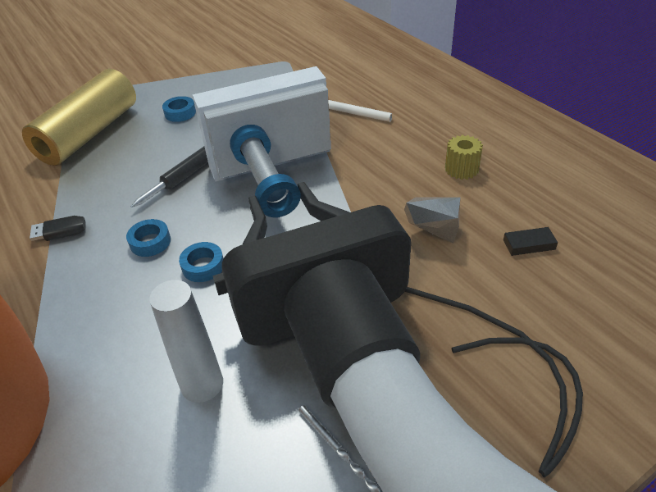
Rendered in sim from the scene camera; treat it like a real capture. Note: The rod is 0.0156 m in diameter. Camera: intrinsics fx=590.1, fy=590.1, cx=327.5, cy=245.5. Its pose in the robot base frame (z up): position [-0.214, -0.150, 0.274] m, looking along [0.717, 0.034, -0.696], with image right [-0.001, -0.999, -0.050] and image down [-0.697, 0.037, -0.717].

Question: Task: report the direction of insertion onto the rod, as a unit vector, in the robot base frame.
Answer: [0.93, 0.36, 0.00]
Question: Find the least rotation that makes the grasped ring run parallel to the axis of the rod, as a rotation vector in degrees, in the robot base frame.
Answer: [0, 0, 0]
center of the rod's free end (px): [274, 191]
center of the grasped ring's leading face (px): [275, 191]
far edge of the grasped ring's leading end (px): [283, 206]
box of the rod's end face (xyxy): [263, 181, 286, 201]
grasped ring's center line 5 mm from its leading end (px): [277, 196]
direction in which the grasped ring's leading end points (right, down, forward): [-0.36, -0.64, 0.68]
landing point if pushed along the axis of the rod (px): [275, 190]
